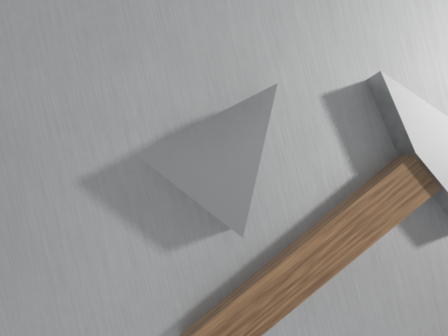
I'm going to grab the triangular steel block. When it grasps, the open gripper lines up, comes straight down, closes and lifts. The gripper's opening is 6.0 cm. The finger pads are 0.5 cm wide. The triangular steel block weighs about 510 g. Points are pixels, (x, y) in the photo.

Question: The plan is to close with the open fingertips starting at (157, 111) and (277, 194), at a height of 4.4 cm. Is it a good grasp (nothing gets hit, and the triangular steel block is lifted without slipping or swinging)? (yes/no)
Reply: no
